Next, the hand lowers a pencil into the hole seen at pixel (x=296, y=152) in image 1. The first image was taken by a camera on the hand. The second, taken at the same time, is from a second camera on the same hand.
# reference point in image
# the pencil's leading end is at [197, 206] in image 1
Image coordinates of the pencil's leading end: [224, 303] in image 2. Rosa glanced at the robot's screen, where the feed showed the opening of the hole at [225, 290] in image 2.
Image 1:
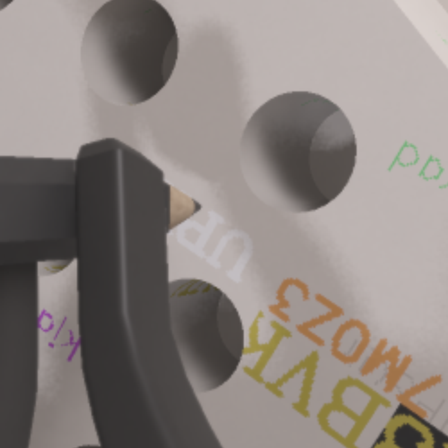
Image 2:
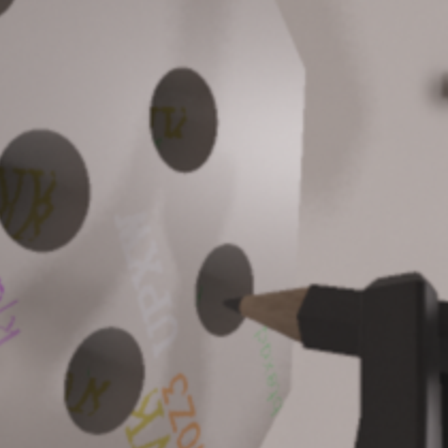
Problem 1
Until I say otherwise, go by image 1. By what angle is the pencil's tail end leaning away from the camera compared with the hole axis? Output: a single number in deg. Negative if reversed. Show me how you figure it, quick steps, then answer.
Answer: If it were straight, the pencil would be seen about 26° from end-on
It's seen about 26° from end-on
Its tail end leans 26 - 26 = 0°
Answer: 0
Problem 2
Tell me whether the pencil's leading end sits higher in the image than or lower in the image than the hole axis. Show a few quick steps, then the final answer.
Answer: Leading end at [197, 206], hole at [296, 152]
Gap along the axis ≈ 9.0 mm
Pushed straight in, it lands at [227, 206]
Its miss has a component of 55.9 px down in the image
Scale that way ≈ 7.76 px/mm
Offset = 55.9 / 7.76 = 7.2 mm
Answer: Lower
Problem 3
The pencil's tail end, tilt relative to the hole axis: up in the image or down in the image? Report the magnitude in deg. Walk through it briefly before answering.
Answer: Leading end at [197, 206]
30 mm back along its center line: [69, 209]
If it were straight, that would be at [69, 208]
The difference has a component of 0.2 px down in the image
At about 9.59 px/mm, that's 0.2 / 9.59 = 0.0 mm
Its tail end leans asin(0.0 / 30) = 0° that way
Answer: 0°
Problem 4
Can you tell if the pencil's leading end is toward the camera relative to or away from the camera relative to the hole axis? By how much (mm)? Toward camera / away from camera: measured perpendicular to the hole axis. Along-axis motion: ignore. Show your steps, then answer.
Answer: Image 1: leading end at [197, 206], hole at [296, 152]
Image 2: leading end at [224, 303], hole at [225, 290]
Let g be the gap along the axis, d the offset away from image 1's camera, and s the offset downward in image 1
s ≈ 7.2 mm
In image 1 it looks 11.3 mm out along the axis: 0.37 g + 0.93 d - 0.06 s = 11.3
In image 2 it looks 0.1 mm out along the axis: 0.79 g - 0.53 d - 0.3 s = 0.1
Solving: g = 8.9 mm, d = 9.1 mm
Answer: 9.1 mm away
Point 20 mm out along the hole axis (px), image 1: [229, 146]
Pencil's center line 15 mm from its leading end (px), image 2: [309, 315]
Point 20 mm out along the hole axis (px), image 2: [329, 304]
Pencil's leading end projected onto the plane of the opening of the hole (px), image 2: [178, 296]
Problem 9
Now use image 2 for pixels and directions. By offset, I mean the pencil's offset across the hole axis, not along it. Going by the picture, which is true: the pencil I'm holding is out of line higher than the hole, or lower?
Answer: lower
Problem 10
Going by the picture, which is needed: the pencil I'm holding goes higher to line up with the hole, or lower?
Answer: higher
